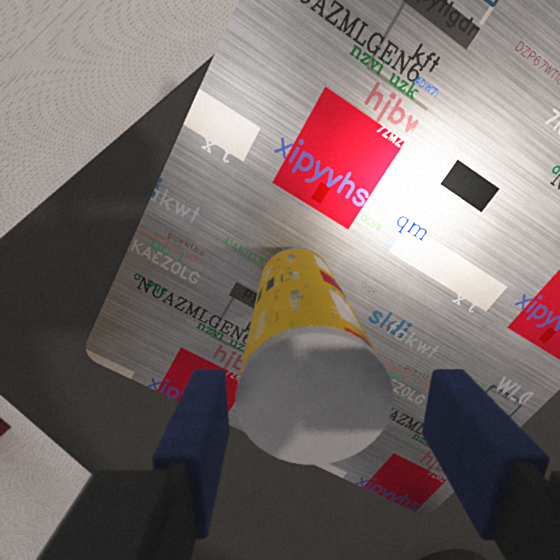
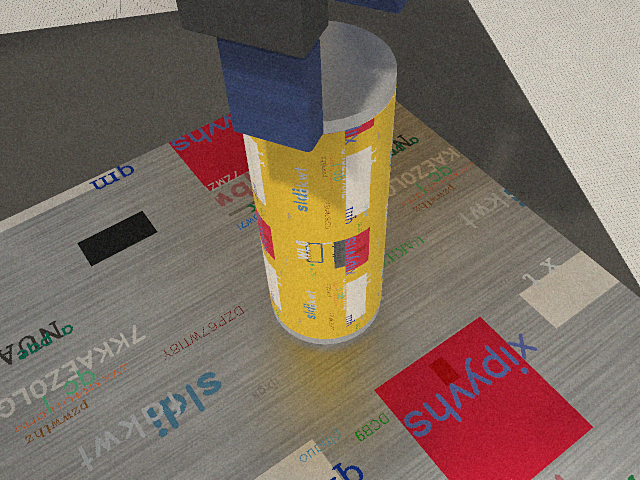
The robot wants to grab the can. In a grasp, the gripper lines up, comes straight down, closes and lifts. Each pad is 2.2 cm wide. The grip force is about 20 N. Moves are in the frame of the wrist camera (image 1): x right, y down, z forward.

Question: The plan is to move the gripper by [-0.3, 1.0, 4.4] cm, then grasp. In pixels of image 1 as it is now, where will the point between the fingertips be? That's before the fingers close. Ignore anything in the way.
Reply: [306, 385]

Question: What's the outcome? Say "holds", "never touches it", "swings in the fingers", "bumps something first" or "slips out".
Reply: holds
